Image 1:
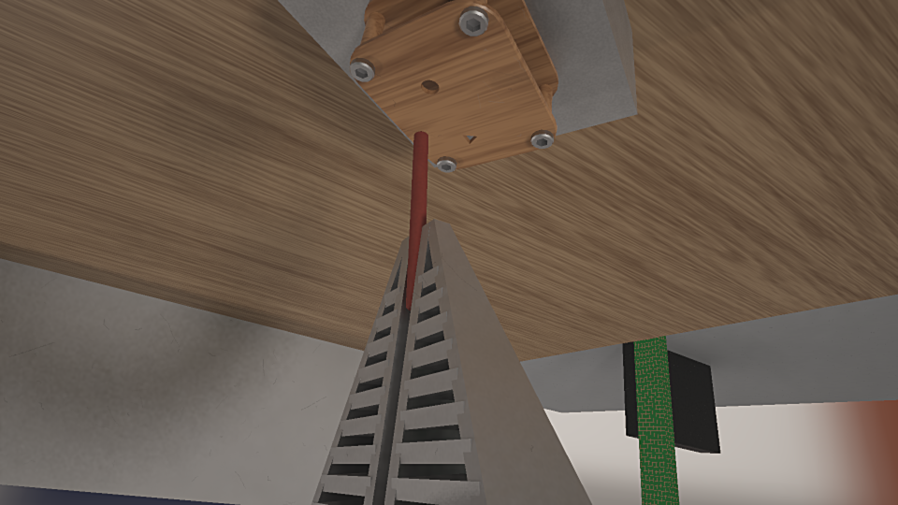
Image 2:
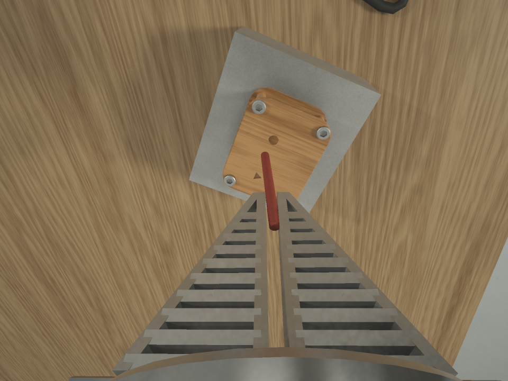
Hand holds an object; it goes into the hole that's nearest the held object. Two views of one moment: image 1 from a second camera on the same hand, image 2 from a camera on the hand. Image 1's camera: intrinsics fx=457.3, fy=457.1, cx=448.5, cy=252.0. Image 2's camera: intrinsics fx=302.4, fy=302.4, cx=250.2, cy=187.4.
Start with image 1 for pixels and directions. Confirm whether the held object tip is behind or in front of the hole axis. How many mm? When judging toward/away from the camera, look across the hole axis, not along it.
4.2 mm behind
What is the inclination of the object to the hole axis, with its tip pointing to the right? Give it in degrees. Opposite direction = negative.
-7
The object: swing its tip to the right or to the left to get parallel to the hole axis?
right
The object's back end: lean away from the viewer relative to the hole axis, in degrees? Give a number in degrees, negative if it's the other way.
-4
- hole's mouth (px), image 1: (430, 87)
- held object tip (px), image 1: (421, 134)
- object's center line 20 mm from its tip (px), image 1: (419, 194)
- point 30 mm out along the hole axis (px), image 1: (412, 175)
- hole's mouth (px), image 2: (273, 140)
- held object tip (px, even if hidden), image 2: (264, 154)
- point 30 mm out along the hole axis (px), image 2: (271, 167)
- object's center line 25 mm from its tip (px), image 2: (269, 184)
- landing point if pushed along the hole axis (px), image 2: (266, 143)
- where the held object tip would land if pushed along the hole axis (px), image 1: (428, 98)
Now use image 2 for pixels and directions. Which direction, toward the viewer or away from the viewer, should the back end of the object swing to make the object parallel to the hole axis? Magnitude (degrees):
3 degrees toward
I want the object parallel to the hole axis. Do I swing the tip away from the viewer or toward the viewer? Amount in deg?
3 degrees away
